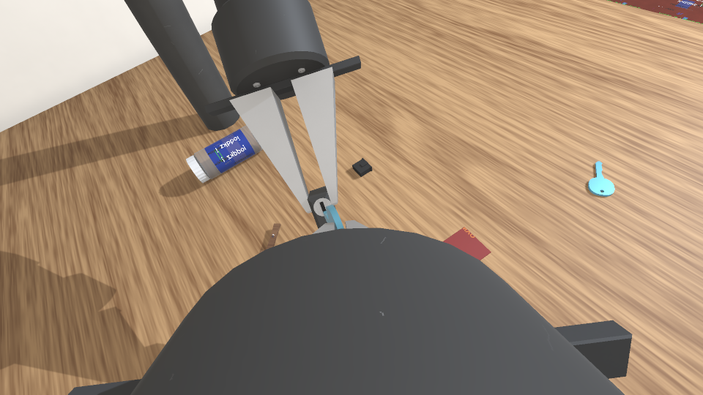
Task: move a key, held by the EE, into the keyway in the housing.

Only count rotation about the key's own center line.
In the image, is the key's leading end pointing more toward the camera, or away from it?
Away
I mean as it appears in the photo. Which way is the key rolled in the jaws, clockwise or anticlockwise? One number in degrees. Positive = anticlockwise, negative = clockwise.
12
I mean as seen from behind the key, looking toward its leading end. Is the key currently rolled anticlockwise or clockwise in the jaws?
Anticlockwise
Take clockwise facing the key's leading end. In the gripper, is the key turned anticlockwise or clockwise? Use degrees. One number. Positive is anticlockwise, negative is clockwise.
-12
